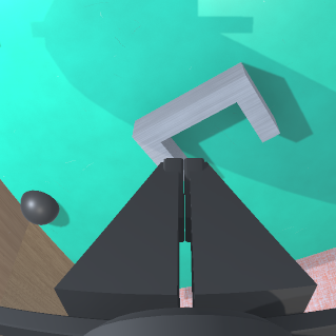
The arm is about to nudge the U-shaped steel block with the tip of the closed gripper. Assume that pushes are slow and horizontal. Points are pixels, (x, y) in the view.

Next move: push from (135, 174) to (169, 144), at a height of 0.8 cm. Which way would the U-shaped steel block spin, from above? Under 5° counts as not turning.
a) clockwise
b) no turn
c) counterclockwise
b
